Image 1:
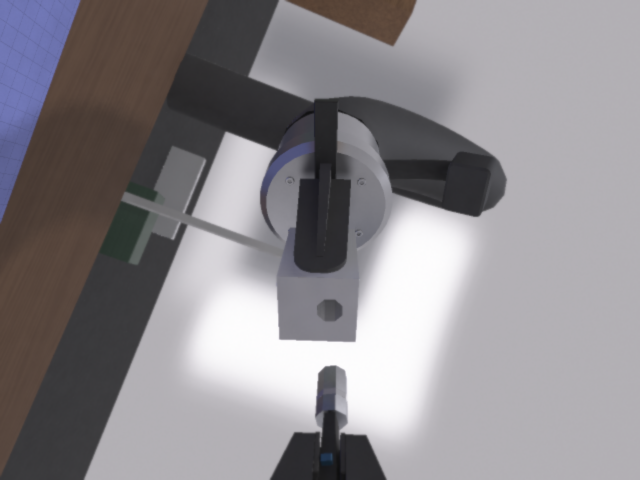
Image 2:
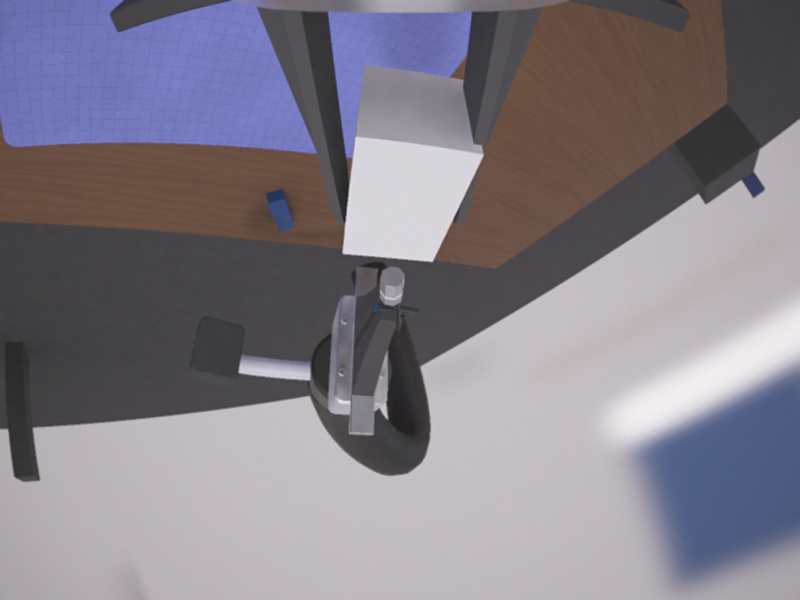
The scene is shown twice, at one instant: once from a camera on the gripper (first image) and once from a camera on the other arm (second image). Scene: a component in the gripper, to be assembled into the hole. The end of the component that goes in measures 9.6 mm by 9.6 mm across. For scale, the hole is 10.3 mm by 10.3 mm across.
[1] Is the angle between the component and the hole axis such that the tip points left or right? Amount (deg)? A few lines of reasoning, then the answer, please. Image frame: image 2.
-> Tip at (392, 276)
30 mm back along its center line: (390, 306)
If it were straight, that would be at (382, 306)
The difference has a component of 7.1 px right
At about 2.08 px/mm, that's 7.1 / 2.08 = 3.4 mm
Its rear end leans asin(3.4 / 30) = 7° that way, so its tip points left
Answer: 7° left
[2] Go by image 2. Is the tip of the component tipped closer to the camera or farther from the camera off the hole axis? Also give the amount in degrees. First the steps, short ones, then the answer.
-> Tip at (392, 276)
30 mm back along its center line: (390, 306)
If it were straight, that would be at (382, 306)
The difference has a component of 1.6 px farther from the camera
At about 1.88 px/mm, that's 1.6 / 1.88 = 0.9 mm
Its rear end leans asin(0.9 / 30) = 2° that way, so its tip points closer to the camera
Answer: 2° closer
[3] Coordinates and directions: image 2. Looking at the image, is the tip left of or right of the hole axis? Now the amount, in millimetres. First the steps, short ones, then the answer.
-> Tip at (392, 276), hole at (388, 230)
Gap along the axis ≈ 30.0 mm
Pushed straight in, it lands at (406, 235)
Its miss has a component of 19.2 px right
Scale that way ≈ 2.88 px/mm
Offset = 19.2 / 2.88 = 6.7 mm
Answer: 6.7 mm right
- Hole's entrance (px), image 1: (329, 310)
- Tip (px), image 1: (332, 374)
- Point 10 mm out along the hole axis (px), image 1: (329, 325)
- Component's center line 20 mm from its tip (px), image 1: (331, 425)
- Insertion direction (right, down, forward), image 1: [0.04, -0.40, 0.92]
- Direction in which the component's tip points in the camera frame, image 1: [0.04, -0.51, 0.86]
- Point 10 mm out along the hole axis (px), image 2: (384, 245)
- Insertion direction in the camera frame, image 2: [0.17, -0.42, -0.89]
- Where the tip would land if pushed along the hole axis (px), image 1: (333, 324)
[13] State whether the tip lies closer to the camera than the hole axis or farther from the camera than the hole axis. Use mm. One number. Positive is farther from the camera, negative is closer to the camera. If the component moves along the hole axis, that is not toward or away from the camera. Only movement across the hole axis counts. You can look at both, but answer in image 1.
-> 6.4
